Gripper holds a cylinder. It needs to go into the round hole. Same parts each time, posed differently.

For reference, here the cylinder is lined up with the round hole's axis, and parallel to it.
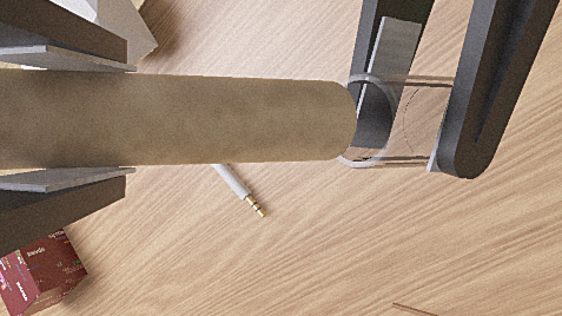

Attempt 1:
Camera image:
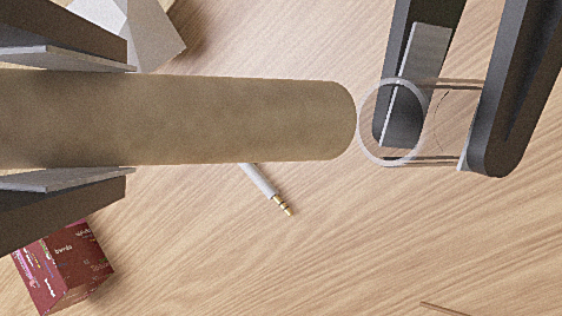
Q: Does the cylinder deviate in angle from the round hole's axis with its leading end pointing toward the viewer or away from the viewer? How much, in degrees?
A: away, 2 deg

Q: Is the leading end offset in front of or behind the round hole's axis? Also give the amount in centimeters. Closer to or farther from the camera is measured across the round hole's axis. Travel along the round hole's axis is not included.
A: in front, 0.25 cm

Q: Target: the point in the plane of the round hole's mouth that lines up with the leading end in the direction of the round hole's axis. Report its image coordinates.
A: [398, 121]

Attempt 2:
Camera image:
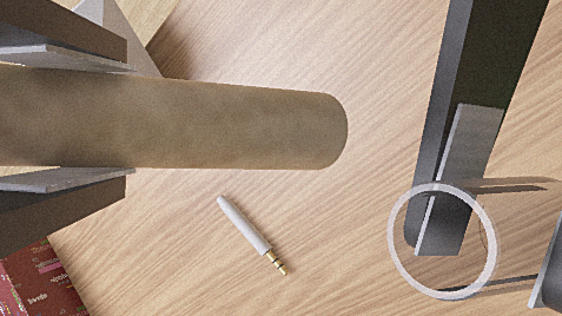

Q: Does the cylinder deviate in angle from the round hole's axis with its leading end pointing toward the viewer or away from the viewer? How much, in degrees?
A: away, 3 deg

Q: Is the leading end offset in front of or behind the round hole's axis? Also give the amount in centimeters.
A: behind, 2.48 cm

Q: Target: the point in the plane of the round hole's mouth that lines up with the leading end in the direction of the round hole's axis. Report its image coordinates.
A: [323, 131]

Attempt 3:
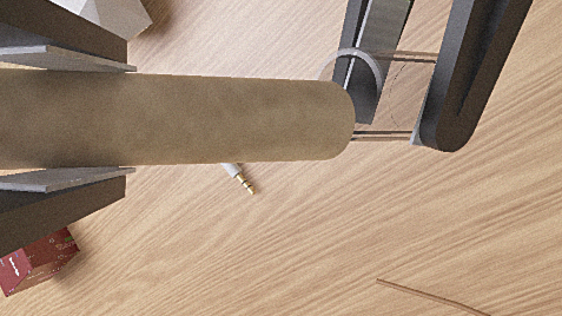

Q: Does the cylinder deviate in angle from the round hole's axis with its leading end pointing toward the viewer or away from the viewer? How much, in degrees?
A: 0 deg

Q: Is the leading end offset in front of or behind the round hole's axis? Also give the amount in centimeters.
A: in front, 0.32 cm

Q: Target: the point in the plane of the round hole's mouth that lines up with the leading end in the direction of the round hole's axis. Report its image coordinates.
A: [353, 120]

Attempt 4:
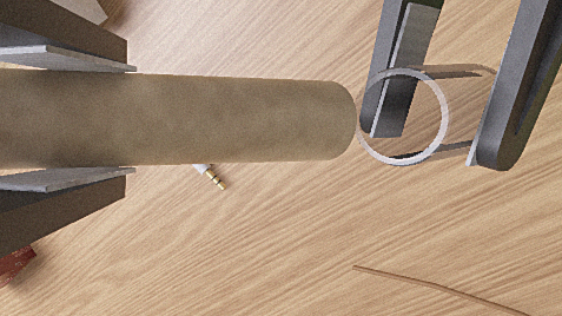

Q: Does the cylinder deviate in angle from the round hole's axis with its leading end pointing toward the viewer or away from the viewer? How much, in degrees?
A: toward, 9 deg

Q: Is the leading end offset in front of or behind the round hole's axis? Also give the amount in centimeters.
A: behind, 0.87 cm

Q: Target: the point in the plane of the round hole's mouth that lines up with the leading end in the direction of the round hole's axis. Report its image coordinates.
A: [358, 117]

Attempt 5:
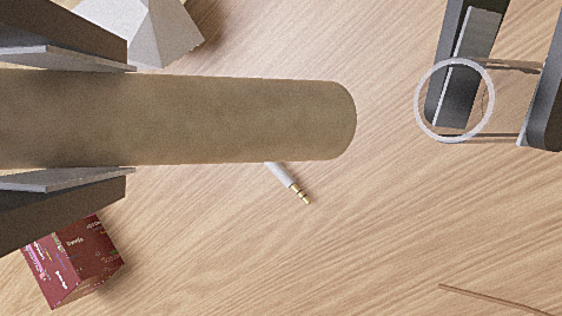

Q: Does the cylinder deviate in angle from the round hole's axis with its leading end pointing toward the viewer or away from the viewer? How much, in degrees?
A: 0 deg

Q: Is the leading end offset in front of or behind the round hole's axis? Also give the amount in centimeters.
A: in front, 0.21 cm

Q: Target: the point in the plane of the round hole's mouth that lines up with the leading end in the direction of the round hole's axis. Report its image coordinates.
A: [457, 121]

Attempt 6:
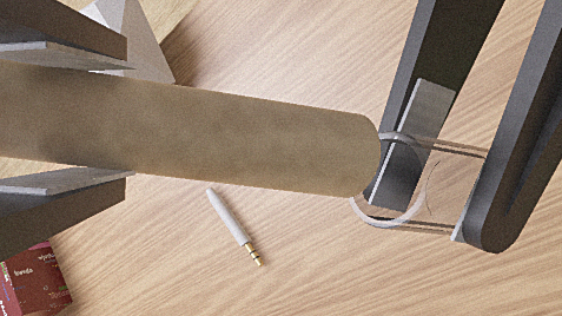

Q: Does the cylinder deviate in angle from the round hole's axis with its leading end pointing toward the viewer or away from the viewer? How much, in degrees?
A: toward, 9 deg

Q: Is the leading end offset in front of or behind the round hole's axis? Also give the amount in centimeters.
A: in front, 0.29 cm

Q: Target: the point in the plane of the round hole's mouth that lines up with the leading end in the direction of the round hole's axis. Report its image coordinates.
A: [399, 163]

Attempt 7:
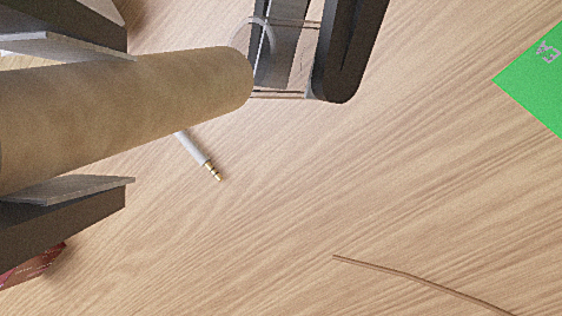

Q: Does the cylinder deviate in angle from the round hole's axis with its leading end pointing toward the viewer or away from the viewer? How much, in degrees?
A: away, 34 deg

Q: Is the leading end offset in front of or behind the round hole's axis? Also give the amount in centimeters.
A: in front, 0.16 cm

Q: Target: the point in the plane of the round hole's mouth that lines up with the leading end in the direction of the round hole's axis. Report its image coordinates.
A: [249, 80]
